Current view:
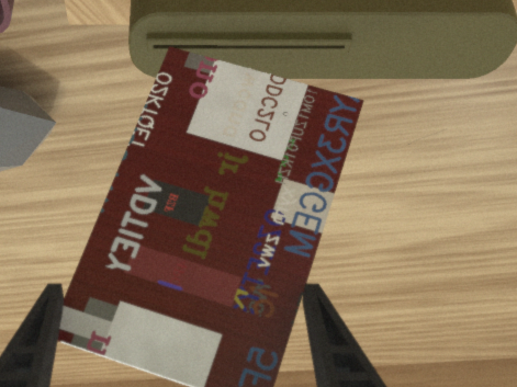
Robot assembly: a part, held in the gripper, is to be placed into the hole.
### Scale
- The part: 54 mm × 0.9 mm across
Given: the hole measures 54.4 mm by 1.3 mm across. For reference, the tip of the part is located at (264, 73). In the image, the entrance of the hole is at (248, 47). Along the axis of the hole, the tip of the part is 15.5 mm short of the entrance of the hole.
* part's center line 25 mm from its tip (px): (235, 152)
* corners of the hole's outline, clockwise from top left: (156, 45), (341, 45), (340, 48), (156, 48)
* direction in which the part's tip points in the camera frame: [0.33, -0.91, 0.26]
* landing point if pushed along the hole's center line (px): (261, 32)
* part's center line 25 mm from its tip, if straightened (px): (270, 146)
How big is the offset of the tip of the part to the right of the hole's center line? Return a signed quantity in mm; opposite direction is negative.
3.9
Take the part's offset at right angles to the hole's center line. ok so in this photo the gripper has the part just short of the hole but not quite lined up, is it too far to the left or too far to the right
too far to the right
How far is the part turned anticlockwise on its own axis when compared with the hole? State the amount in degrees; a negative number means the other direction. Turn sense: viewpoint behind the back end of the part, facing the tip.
0
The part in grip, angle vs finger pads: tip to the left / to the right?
right
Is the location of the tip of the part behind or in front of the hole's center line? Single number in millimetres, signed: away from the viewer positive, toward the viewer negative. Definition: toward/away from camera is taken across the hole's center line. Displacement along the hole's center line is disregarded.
-4.6
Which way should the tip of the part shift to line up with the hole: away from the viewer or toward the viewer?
away
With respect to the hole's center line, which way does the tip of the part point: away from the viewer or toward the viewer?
toward
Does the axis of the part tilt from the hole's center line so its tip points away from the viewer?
no
